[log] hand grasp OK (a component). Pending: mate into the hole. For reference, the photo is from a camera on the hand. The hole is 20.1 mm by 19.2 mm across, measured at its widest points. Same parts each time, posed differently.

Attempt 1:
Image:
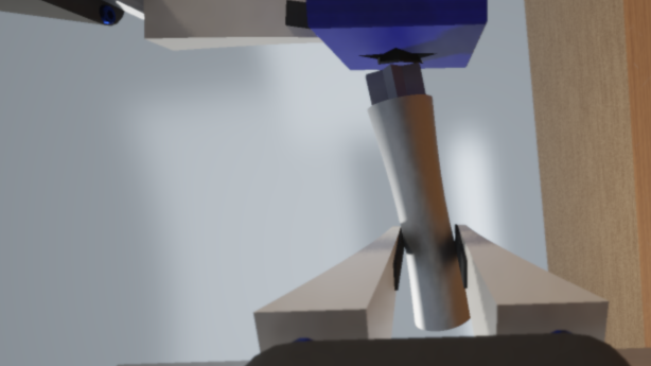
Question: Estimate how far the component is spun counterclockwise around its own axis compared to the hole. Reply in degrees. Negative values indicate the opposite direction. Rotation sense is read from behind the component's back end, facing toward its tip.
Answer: 0.0
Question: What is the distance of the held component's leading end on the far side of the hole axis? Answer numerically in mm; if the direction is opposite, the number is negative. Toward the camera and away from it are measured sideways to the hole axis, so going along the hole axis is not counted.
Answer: 3.5
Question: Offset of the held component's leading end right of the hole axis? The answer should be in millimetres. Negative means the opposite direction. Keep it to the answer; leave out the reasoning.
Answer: -1.8

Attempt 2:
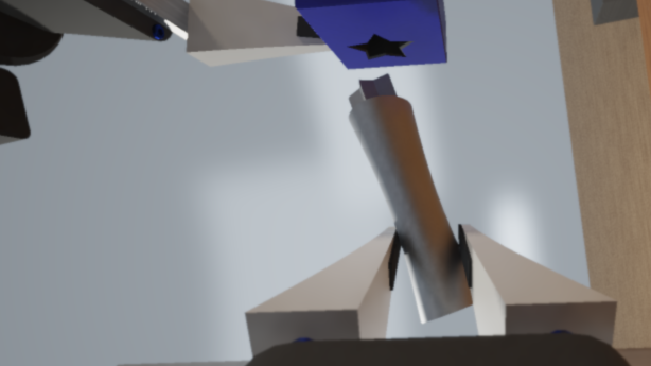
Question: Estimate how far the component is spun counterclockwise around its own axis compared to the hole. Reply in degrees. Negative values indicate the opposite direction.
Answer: 15.7
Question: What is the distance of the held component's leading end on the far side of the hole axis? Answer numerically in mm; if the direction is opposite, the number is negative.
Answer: -4.1
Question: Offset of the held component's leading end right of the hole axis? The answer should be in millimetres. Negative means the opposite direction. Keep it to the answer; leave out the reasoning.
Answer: -4.0

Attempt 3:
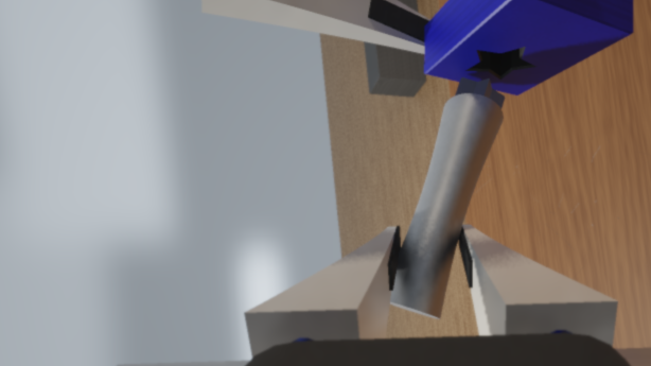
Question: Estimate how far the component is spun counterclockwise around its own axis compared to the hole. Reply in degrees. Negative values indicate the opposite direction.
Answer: 15.2
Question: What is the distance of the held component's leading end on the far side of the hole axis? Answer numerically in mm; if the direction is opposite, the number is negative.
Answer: 11.5
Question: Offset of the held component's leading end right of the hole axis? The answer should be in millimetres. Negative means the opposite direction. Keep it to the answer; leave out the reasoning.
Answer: -6.1

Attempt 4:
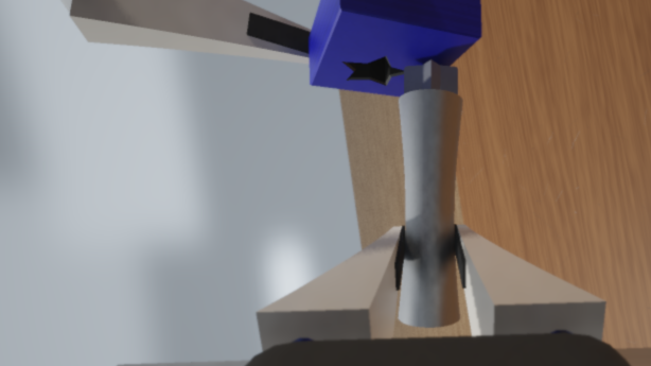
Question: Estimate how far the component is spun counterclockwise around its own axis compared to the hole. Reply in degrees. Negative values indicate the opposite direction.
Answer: 23.6
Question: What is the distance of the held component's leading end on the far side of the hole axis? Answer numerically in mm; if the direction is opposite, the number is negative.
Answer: -5.3
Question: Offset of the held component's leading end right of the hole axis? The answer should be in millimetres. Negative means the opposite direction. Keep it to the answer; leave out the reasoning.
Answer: 17.4

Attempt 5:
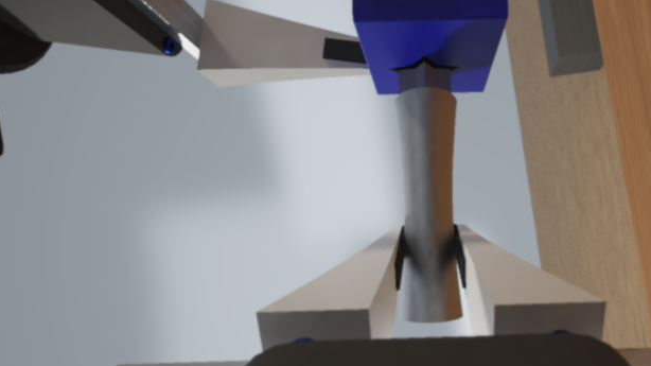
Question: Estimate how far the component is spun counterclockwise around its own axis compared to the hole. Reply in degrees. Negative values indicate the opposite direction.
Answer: 0.0
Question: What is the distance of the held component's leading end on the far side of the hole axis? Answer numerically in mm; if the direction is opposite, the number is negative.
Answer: 0.0
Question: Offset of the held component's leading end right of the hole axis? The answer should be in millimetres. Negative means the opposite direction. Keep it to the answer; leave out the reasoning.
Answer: 0.0

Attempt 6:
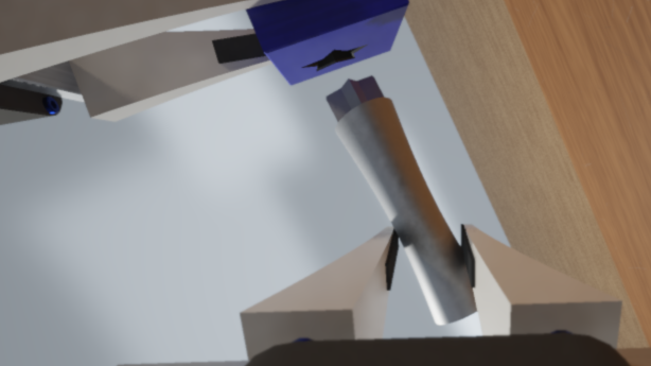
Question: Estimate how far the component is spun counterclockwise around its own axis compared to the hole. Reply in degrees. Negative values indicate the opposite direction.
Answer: -2.7
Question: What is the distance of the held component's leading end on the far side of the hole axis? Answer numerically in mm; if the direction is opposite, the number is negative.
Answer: -6.8
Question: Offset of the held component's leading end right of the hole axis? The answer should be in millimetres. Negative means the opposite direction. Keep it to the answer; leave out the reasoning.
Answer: 0.7

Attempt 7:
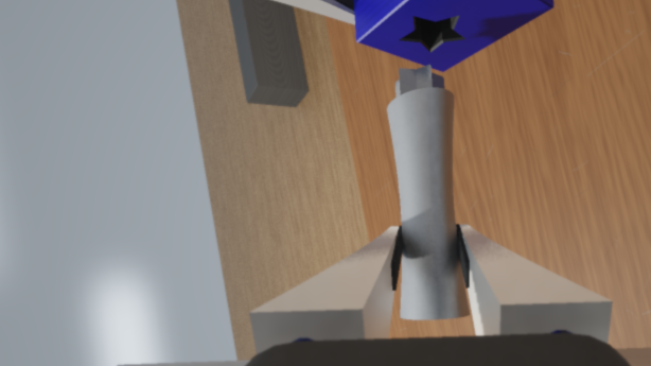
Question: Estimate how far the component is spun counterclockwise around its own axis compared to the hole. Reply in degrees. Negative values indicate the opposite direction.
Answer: 12.2
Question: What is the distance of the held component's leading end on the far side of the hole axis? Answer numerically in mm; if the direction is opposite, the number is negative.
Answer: 1.9
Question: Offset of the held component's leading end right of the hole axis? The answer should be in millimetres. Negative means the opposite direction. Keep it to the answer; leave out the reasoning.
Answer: -5.8

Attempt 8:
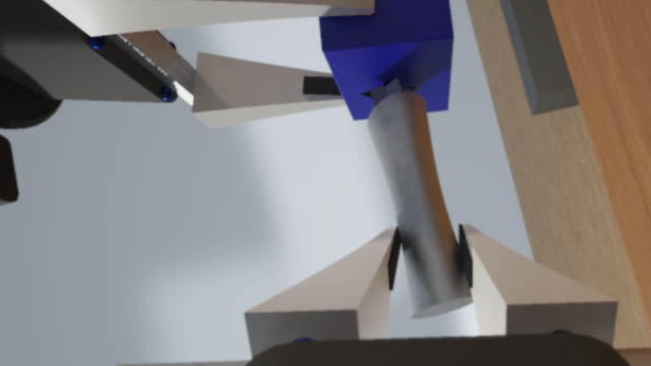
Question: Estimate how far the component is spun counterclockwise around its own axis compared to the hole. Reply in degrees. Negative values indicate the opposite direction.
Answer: -21.9
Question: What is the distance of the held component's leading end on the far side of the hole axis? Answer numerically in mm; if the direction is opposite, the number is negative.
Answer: -4.6
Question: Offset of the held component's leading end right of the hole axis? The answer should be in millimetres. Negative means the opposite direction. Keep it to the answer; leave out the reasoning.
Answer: -0.4
